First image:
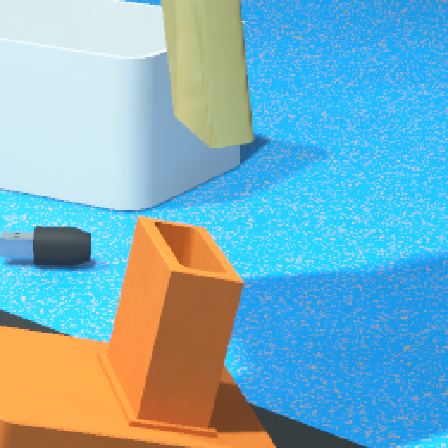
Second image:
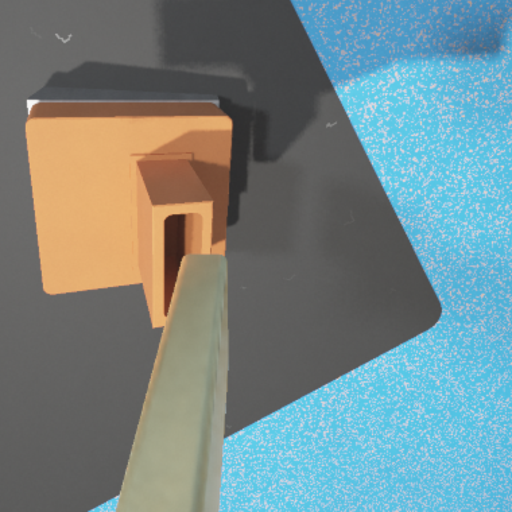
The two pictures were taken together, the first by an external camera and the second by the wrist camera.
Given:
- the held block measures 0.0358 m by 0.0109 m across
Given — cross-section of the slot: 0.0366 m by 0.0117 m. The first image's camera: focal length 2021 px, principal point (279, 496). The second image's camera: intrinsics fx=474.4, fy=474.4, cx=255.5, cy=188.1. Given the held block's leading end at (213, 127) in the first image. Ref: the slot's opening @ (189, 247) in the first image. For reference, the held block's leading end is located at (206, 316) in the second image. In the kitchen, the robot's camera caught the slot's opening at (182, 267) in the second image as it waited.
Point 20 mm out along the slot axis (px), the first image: (208, 168)
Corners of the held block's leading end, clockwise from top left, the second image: (181, 253), (227, 254), (228, 372), (187, 372)
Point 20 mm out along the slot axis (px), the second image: (197, 306)
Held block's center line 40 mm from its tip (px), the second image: (185, 460)
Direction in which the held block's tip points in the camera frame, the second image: [-0.01, -0.37, 0.93]
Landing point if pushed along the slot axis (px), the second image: (182, 257)
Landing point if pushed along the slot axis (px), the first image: (186, 242)
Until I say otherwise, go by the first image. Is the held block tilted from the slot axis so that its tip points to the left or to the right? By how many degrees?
Right, 19°
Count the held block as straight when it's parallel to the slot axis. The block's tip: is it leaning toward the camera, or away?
away
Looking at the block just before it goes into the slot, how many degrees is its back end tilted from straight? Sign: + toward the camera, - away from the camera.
+5°
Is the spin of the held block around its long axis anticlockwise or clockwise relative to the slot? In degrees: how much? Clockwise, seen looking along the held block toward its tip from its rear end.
Anticlockwise, 3°
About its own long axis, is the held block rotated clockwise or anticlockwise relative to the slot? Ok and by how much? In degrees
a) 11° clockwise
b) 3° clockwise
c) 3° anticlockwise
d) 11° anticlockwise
c
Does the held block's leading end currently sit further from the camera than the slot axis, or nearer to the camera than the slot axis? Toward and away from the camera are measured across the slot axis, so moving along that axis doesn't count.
Further
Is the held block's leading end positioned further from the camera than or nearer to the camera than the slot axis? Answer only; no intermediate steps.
Further
